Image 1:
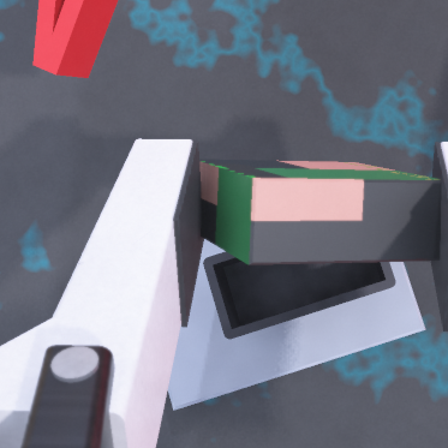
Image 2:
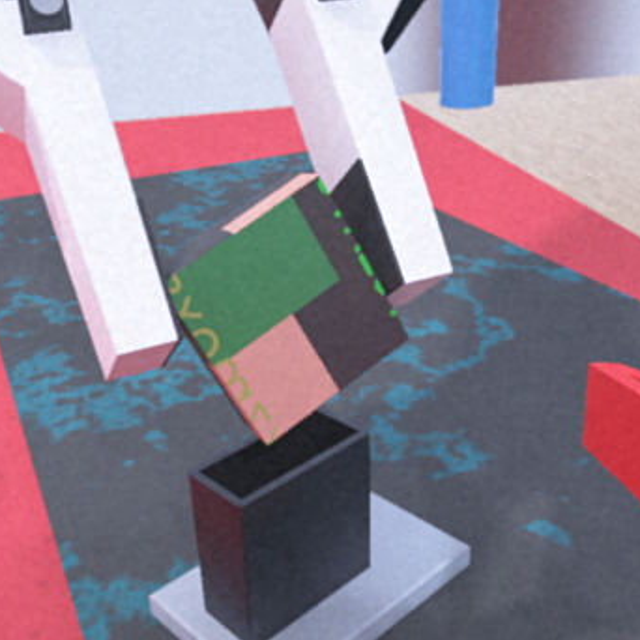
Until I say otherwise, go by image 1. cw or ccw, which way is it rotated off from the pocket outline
cw
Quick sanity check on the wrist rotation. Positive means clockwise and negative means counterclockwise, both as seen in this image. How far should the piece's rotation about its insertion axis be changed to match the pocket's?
-18°
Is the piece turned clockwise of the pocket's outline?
Yes.
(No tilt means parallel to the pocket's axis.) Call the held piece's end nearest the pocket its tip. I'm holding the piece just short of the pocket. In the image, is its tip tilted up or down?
Up
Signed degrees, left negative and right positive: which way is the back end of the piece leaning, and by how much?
+23°
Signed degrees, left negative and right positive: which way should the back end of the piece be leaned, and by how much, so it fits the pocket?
-23°
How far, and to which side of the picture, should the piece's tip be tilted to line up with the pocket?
23° to the right
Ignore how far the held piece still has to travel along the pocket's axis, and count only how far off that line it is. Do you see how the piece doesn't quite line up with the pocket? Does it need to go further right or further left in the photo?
It needs to go further right.
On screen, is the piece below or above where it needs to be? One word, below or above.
above
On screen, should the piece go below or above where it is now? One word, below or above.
below
